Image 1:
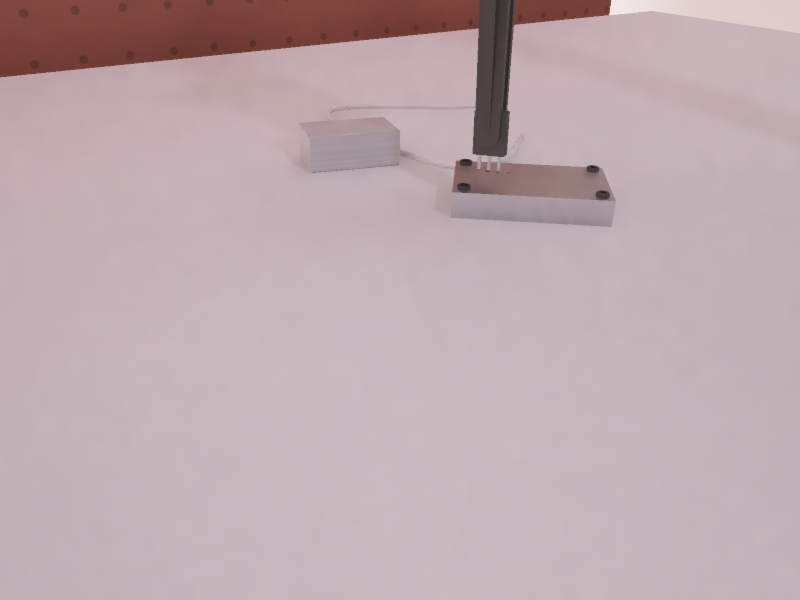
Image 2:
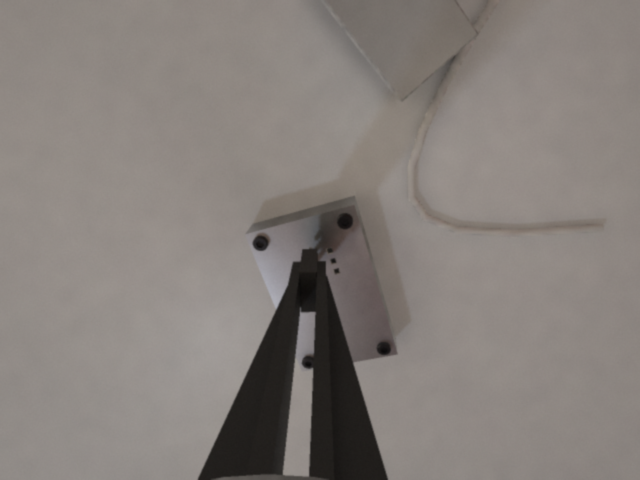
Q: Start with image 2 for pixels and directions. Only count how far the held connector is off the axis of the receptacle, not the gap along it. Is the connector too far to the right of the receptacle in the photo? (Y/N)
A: N
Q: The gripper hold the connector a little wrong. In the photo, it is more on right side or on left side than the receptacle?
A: Left side
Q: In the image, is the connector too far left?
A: Yes
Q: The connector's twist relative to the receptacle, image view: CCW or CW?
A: CW
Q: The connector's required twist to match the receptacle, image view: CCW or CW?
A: CCW
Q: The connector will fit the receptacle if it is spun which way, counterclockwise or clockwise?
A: counterclockwise
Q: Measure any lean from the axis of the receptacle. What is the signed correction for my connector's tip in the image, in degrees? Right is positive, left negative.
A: 4°
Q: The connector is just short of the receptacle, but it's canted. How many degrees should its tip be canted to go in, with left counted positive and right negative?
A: -4°
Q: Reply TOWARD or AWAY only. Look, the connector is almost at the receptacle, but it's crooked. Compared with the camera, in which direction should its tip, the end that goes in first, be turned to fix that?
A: TOWARD
